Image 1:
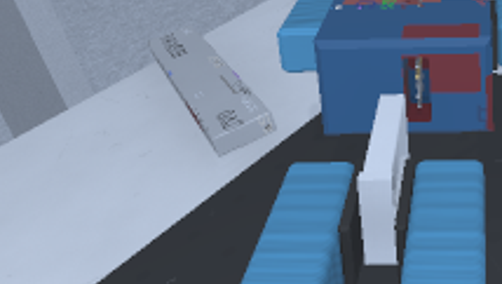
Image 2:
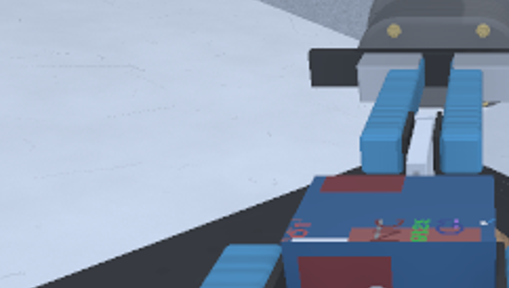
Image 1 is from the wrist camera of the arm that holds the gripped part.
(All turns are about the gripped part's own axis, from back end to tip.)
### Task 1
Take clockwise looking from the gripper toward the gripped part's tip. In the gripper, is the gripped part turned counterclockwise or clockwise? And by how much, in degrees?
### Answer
0.0°
